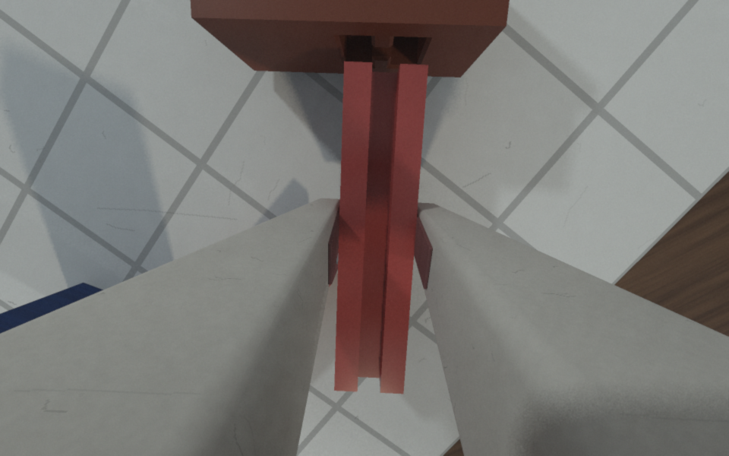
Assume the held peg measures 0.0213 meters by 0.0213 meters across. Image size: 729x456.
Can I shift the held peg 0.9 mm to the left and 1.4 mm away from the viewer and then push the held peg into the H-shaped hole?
Yes. It's already straight, so go ahead.

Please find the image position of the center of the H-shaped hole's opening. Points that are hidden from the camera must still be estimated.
(381, 54)

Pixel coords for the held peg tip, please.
(383, 76)

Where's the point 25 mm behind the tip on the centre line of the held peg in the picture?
(379, 165)

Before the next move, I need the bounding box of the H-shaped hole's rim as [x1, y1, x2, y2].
[339, 36, 427, 68]

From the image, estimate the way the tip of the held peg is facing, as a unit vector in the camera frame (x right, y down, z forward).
[0.04, -0.98, -0.18]

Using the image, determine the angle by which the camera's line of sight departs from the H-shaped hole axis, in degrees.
71

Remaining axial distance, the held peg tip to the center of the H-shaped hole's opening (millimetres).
6.2 mm

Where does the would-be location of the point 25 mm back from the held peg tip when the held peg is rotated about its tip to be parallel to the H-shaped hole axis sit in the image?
(379, 165)

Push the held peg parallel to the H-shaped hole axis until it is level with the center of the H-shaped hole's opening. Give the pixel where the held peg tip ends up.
(385, 52)
